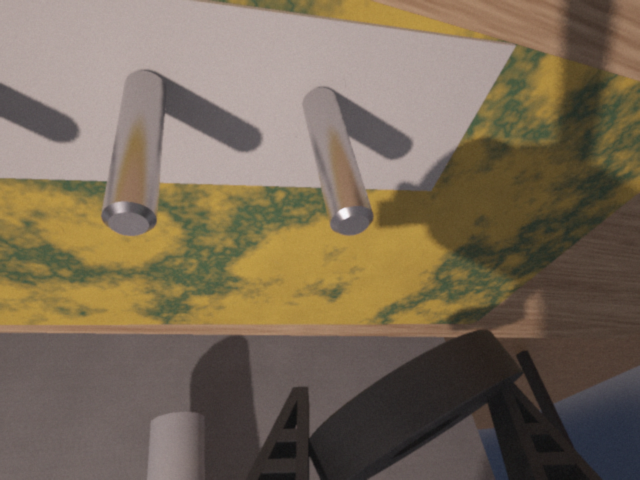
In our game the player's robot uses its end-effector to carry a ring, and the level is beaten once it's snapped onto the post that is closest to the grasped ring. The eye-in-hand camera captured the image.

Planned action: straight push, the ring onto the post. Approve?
Not yet. Tilt the ring's rear end 17.4 deg left and 5.3 deg to the near side, pivoting on its leading end. Then guide it straight on.
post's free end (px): (353, 225)
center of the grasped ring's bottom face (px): (400, 392)
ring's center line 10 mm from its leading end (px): (425, 433)
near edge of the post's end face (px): (350, 216)
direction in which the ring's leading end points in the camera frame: [-0.46, -0.72, 0.51]
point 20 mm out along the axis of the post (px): (368, 281)
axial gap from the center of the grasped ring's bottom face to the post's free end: 0.0503 m
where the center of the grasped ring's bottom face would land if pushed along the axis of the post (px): (354, 226)
